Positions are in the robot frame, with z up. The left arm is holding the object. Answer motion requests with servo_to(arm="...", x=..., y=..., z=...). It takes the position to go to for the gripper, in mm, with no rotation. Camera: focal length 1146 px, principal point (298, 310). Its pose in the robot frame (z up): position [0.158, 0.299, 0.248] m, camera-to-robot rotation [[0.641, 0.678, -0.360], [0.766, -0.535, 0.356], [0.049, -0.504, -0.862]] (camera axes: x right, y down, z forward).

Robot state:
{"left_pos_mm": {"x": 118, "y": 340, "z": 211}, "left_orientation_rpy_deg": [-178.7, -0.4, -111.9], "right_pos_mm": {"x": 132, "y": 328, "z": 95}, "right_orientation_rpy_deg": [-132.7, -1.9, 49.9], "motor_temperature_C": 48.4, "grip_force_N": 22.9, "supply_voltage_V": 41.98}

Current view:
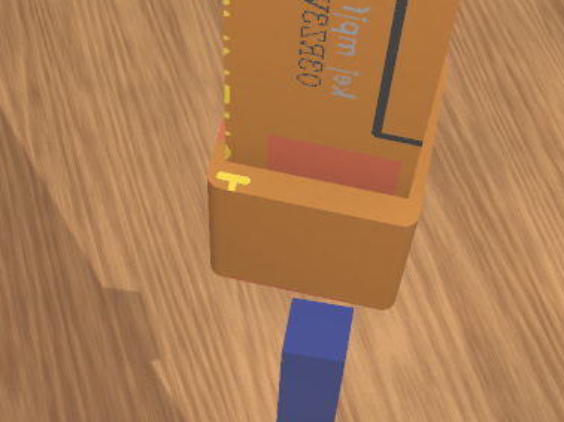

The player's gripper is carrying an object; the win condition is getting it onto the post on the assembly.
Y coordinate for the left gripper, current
340 mm
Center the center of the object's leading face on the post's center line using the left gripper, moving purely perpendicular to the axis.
servo_to(arm="left", x=117, y=343, z=211)
